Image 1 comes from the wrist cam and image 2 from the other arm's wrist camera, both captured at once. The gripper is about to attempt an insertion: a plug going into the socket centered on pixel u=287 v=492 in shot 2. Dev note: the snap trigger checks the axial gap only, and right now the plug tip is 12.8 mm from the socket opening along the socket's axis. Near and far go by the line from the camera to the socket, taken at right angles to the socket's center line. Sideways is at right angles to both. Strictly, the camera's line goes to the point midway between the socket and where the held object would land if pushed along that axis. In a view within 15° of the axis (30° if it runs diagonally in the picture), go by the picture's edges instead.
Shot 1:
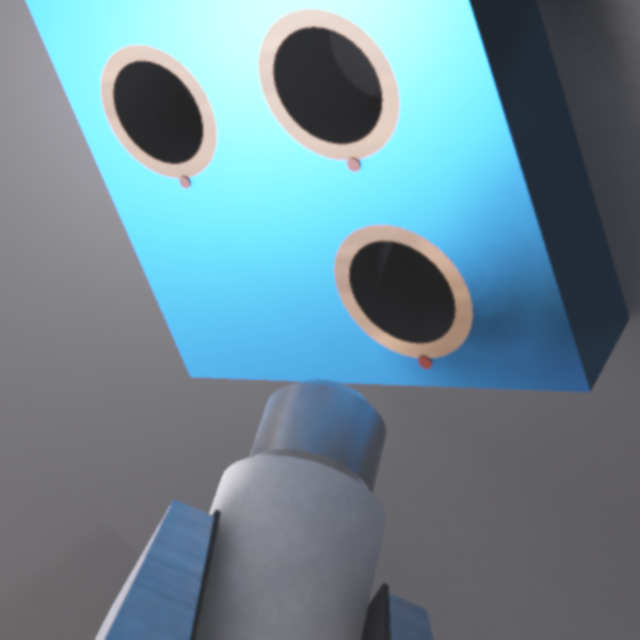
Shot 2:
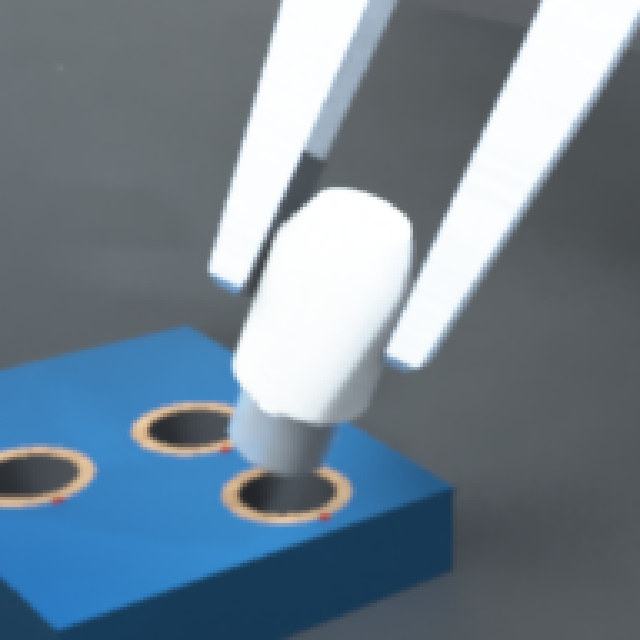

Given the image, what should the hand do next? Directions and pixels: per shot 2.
Swing the plug's rear end 18 degrees left and 10 degrees farther from the camera, pivoting on its tip. Move the plug 1.5 mm right and 11.1 mm farther from the camera. Then guide it straight in.
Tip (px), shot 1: [330, 405]
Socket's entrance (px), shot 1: [401, 292]
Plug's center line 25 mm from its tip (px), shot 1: [277, 593]
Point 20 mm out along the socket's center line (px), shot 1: [322, 384]
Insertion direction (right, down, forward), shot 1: [0.48, -0.41, 0.78]
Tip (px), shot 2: [276, 453]
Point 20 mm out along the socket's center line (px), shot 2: [282, 380]
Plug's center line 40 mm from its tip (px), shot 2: [357, 232]
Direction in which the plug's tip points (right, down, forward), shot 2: [-0.40, 0.77, 0.49]
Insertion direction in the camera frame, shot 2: [-0.06, 0.90, 0.44]
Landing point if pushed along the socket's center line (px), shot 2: [279, 526]
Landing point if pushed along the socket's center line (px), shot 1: [378, 347]
